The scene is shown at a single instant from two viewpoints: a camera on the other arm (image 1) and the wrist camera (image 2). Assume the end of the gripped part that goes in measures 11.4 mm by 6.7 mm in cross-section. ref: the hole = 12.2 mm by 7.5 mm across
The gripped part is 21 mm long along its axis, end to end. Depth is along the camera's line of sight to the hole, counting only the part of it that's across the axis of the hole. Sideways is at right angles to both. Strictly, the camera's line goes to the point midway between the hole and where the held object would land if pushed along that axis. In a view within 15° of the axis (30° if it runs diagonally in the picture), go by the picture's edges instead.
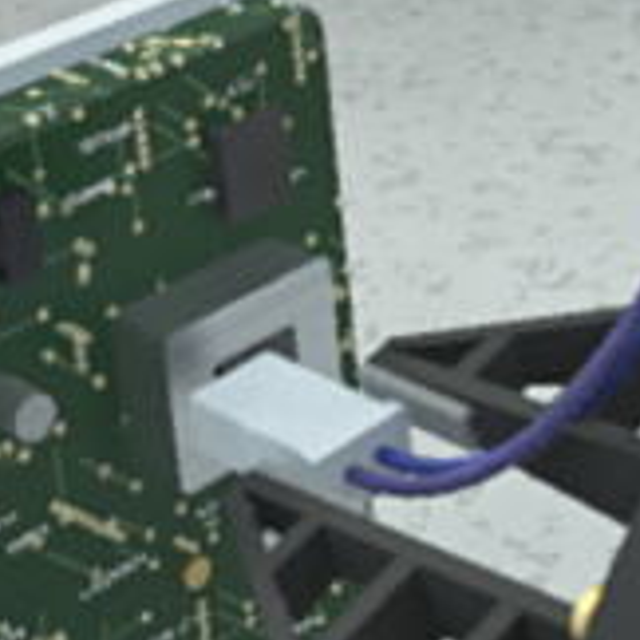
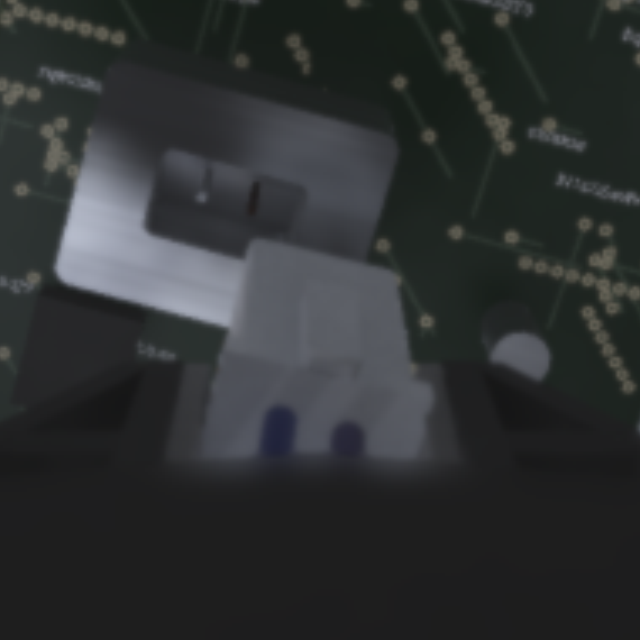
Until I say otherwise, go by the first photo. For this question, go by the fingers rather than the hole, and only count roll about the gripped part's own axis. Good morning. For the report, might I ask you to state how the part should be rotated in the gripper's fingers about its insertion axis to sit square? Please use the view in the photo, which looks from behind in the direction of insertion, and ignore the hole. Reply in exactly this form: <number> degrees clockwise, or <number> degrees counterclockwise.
14 degrees counterclockwise
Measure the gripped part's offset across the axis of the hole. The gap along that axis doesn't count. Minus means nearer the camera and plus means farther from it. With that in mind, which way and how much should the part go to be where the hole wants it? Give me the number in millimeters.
+8 mm
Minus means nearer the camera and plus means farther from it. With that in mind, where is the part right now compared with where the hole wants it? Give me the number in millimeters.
-8 mm
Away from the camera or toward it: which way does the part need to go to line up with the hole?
away
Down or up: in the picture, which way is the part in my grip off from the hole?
down
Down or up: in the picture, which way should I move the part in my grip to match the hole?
up
